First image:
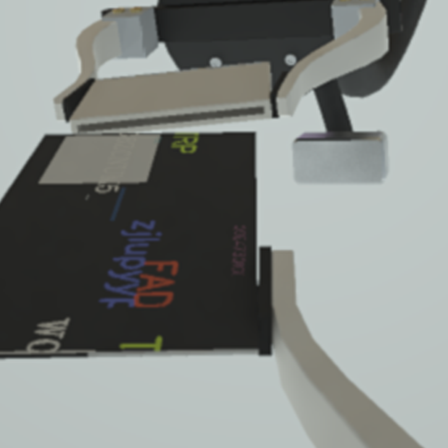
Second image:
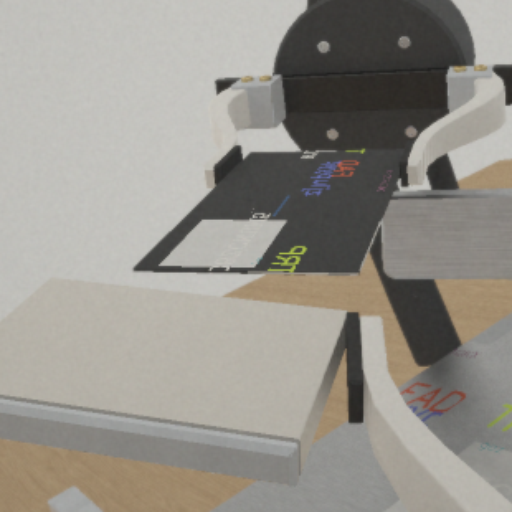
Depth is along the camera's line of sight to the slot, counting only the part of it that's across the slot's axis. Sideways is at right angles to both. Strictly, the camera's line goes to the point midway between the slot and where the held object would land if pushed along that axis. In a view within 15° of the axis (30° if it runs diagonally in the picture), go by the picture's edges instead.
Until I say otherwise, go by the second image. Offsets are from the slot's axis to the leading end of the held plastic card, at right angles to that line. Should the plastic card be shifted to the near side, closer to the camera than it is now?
Yes
